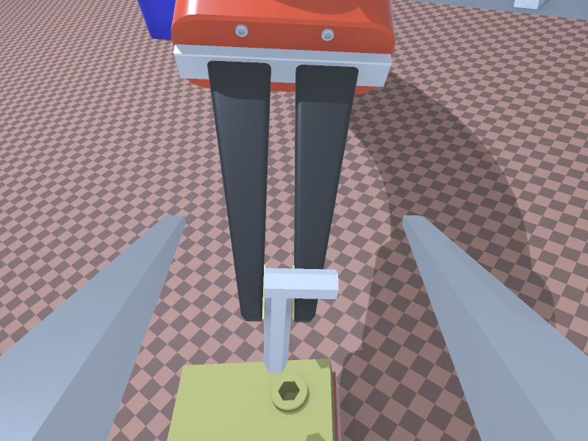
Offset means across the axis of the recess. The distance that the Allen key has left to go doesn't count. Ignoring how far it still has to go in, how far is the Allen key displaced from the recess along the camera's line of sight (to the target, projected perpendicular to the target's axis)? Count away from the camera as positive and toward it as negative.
-1 mm
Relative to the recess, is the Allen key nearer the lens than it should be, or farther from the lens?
Nearer
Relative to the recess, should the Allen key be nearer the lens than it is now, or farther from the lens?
Farther
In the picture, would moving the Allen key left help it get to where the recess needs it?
No
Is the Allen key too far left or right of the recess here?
left
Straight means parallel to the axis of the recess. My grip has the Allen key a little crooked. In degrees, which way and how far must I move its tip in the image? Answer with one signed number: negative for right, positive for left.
-11°
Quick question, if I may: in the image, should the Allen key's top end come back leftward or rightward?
It should come back 11° leftward.
